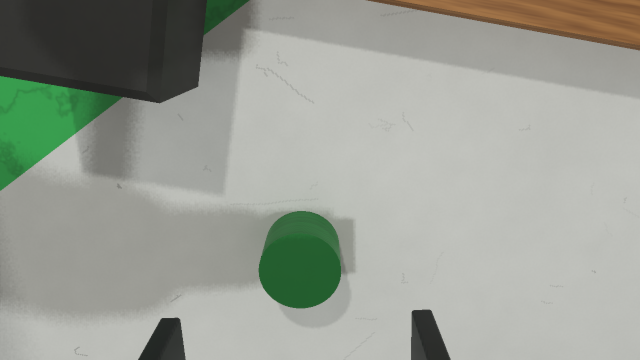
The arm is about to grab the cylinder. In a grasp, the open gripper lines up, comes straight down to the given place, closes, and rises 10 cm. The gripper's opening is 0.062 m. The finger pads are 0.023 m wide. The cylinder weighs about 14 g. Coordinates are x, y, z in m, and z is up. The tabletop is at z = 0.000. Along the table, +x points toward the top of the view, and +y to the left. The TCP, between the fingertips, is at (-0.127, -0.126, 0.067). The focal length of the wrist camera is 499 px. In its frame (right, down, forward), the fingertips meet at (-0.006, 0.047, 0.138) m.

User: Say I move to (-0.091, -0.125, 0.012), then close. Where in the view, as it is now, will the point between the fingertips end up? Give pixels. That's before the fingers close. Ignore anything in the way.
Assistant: (299, 172)

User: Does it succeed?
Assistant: No
